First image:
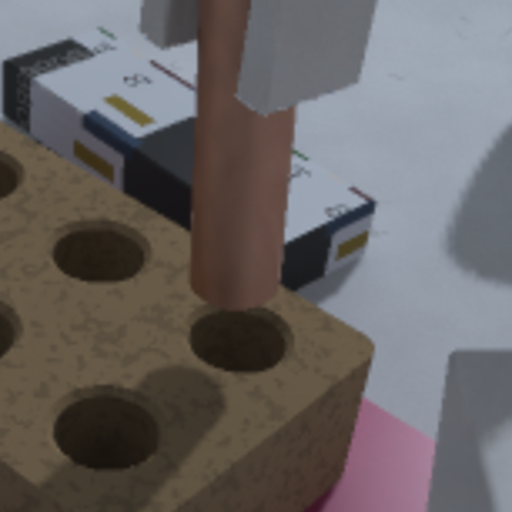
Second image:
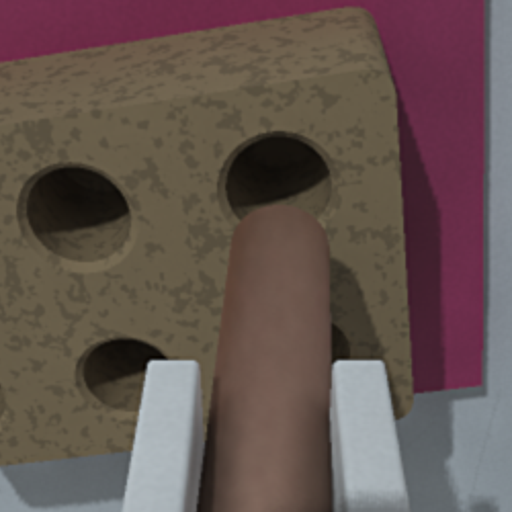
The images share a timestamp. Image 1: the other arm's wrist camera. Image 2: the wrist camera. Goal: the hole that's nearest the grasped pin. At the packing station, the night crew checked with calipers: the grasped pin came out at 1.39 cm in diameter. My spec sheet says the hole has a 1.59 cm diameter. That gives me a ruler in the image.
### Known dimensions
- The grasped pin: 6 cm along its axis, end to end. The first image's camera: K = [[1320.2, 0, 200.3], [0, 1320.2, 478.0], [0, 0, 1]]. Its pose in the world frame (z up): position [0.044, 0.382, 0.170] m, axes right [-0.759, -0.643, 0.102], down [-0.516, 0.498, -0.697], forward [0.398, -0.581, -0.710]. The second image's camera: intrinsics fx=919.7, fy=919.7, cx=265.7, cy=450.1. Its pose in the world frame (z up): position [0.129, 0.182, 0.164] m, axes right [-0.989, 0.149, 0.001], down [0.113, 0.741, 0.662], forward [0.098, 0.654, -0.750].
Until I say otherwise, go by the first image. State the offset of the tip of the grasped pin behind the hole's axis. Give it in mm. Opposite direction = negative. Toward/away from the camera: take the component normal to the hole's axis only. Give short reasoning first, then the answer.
The first image: tip at [234, 287], hole at [238, 335]
The second image: tip at [280, 244], hole at [278, 191]
Let g be the gap along the axis, d the offset away from the first image's camera, and s the offset to the right in the first image
s ≈ -1.8 mm
In the first image it looks 7.2 mm out along the axis: 0.78 g + 0.63 d = 7.2
In the second image it looks 7.3 mm out along the axis: 0.43 g - 0.69 d - 0.59 s = 7.3
Solving: g = 11.0 mm, d = -2.2 mm
Answer: -2.2
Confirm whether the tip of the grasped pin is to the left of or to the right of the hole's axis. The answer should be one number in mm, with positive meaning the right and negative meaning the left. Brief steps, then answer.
Tip at [234, 287], hole at [238, 335]
Gap along the axis ≈ 10.9 mm
Pushed straight in, it lands at [225, 342]
Its miss has a component of 11.2 px to the left
Scale that way ≈ 6.23 px/mm
Offset = 11.2 / 6.23 = 1.8 mm
Answer: -1.8
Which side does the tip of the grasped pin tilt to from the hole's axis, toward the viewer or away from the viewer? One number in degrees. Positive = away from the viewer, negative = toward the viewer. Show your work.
Tip at [234, 287]
20 mm back along its center line: [241, 175]
If it were straight, that would be at [250, 175]
The difference has a component of 0.6 px toward the viewer
At about 3.81 px/mm, that's 0.6 / 3.81 = 0.2 mm
Its rear end leans asin(0.2 / 20) = 1° that way, so its tip points away from the viewer
Answer: +1
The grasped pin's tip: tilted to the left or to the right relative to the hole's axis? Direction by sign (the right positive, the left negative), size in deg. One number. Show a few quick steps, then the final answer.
Tip at [234, 287]
20 mm back along its center line: [241, 175]
If it were straight, that would be at [250, 175]
The difference has a component of 9.2 px to the left
At about 6.98 px/mm, that's 9.2 / 6.98 = 1.3 mm
Its rear end leans asin(1.3 / 20) = 4° that way, so its tip points to the right
Answer: +4
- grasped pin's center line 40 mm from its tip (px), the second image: [268, 439]
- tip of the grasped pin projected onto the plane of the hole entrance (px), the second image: [279, 208]
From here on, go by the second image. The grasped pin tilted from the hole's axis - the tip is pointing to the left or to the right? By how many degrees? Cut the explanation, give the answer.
right, 3 degrees
